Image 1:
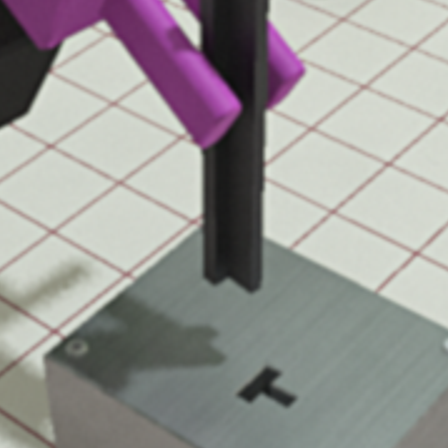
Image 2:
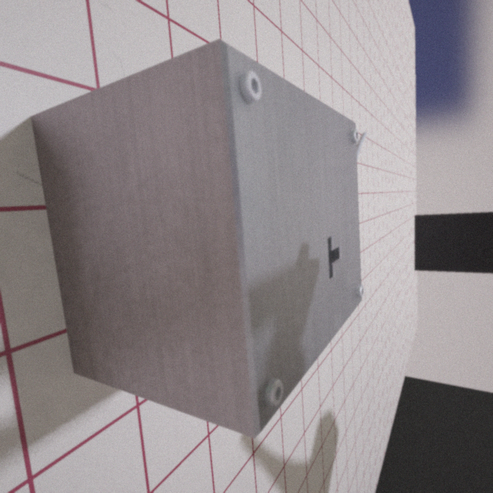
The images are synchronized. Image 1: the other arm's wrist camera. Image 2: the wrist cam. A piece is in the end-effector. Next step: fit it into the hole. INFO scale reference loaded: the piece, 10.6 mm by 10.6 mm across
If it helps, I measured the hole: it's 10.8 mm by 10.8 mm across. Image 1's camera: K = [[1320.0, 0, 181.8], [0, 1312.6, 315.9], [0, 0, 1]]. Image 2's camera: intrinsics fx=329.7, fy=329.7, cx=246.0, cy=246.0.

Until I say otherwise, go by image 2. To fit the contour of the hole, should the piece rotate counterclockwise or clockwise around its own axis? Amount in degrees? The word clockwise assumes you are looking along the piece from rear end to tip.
counterclockwise, 9°
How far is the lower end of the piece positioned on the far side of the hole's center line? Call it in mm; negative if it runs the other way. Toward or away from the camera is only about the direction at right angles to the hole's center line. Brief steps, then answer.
Image 2: tip at (416, 242), hole at (335, 255)
Image 1: tip at (238, 278), hole at (271, 390)
Let g be the gap along the axis, d the offset away from image 2's camera, and s the offset downward in image 2
s ≈ -3.2 mm
In image 2 it looks 15.9 mm out along the axis: 0.96 g + 0.29 d + 0.01 s = 15.9
In image 1 it looks 23.0 mm out along the axis: 0.67 g - 0.52 d - 0.53 s = 23.0
Solving: g = 20.9 mm, d = -14.1 mm
Final answer: -14.1
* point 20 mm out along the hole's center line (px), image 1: (273, 324)
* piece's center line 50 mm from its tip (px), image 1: (240, 78)
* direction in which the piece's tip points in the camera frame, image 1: [0.02, 0.71, 0.70]
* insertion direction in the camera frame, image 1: [0.02, 0.71, 0.70]
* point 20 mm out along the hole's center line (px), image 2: (417, 257)
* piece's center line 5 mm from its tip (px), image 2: (445, 242)
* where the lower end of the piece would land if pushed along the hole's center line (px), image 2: (317, 243)
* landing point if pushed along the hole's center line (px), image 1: (238, 347)
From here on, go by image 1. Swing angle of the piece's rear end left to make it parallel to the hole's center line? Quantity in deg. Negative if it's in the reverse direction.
0
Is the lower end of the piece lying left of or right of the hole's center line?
left
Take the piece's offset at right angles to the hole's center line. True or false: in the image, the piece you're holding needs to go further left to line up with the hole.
False
